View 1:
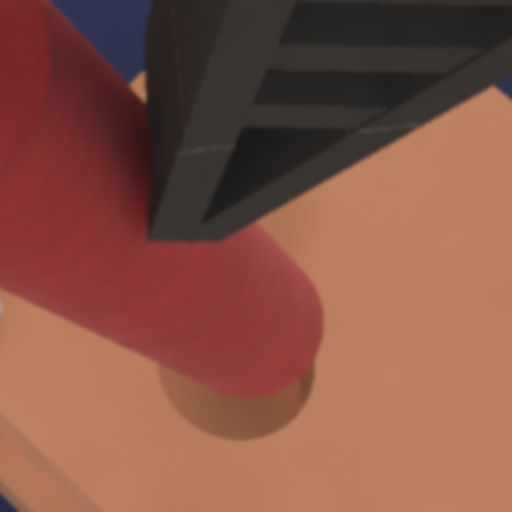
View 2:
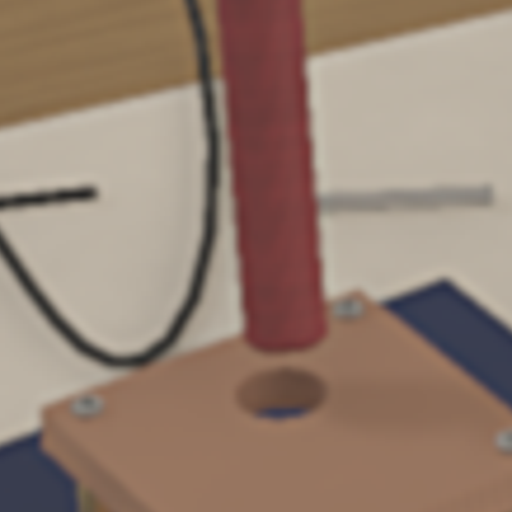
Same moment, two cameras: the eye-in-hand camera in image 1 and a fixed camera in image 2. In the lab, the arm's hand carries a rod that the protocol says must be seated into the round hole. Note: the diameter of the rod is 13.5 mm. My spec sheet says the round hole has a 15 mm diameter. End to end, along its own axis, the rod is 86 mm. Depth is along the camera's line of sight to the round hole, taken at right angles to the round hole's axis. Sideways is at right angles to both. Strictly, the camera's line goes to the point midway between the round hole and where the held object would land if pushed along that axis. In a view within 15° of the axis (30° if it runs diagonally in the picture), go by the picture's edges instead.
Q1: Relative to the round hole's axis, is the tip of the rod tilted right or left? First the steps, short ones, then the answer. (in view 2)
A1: Tip at (286, 346)
50 mm back along its center line: (262, 38)
If it were straight, that would be at (273, 75)
The difference has a component of 9.8 px left
At about 6.54 px/mm, that's 9.8 / 6.54 = 1.5 mm
Its top leans asin(1.5 / 50) = 2° that way, so its tip points right
Final answer: right
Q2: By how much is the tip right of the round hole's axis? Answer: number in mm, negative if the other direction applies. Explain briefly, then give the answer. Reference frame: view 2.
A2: Tip at (286, 346), round hole at (281, 393)
Gap along the axis ≈ 9.1 mm
Pushed straight in, it lands at (289, 393)
Its miss has a component of 7.3 px right
Scale that way ≈ 6.32 px/mm
Offset = 7.3 / 6.32 = 1.2 mm
Final answer: +1.2
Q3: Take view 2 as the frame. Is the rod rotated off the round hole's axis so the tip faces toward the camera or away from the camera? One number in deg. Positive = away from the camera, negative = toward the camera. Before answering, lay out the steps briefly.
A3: If it were straight, the rod would be seen about 57° from end-on
It's seen about 77° from end-on
Its top leans 77 - 57 = 20° away from the camera, so its tip points toward the camera
Final answer: -20
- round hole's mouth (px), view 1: (236, 362)
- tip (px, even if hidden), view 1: (250, 324)
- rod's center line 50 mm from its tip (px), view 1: (106, 219)
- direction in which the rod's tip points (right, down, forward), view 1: [0.35, 0.20, 0.92]
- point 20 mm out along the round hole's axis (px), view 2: (276, 288)
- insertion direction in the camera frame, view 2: [-0.06, 0.86, 0.51]
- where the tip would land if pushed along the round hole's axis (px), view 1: (235, 349)
